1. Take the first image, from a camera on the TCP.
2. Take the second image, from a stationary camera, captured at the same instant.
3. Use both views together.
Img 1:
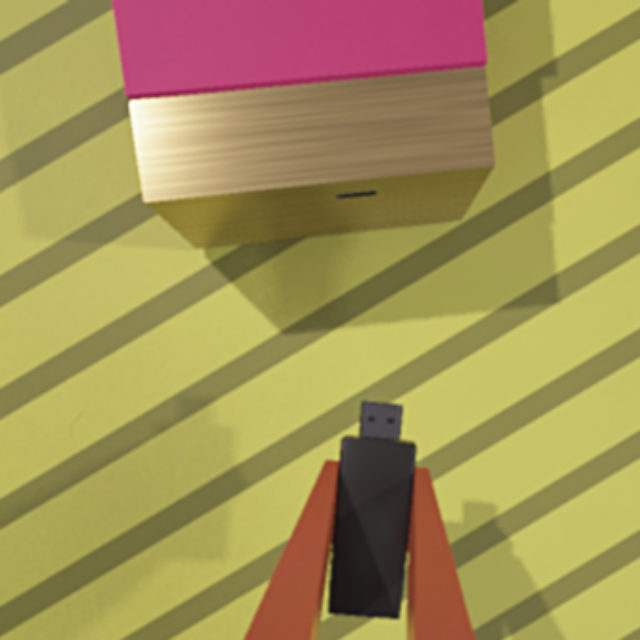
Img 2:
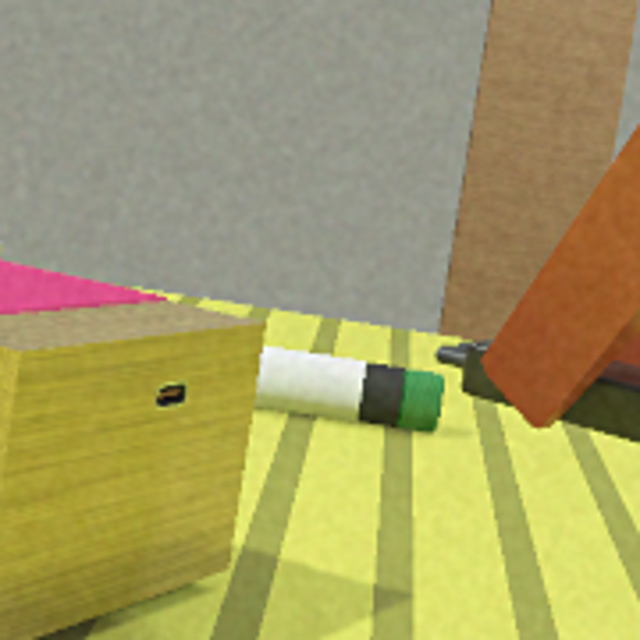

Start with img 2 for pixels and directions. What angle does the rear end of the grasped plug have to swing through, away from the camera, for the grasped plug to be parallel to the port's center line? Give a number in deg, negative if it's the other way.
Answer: 12
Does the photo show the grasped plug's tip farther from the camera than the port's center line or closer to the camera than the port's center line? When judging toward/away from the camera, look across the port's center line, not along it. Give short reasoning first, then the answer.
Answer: Img 2: tip at (450, 352), port at (171, 394)
Img 1: tip at (382, 402), port at (356, 194)
Let g be the gap along the axis, d the offset away from img 2's camera, and s the offset downward in img 2
s ≈ -15.3 mm
In img 2 it looks 36.7 mm out along the axis: 0.88 g + 0.48 d + 0.01 s = 36.7
In img 1 it looks 0.2 mm across the axis (right is positive): 0.98 d - 0.22 s = 0.2
Solving: g = 43.6 mm, d = -3.2 mm
=> closer
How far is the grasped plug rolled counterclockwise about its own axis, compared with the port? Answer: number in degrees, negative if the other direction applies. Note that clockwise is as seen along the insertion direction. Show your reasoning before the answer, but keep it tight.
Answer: Across its tip, its midline runs from (449, 361) to (451, 344)
Matched to the port, that would run from (448, 361) to (451, 343)
So it's rolled about 2° counterclockwise
=> 2
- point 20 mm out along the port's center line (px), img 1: (368, 289)
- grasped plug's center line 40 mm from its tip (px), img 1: (364, 604)
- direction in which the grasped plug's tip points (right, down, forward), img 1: [0.09, -0.99, -0.08]
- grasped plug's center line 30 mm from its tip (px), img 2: (632, 402)
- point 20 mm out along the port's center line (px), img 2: (287, 422)
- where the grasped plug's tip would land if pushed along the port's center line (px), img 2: (185, 294)
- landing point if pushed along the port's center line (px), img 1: (354, 169)
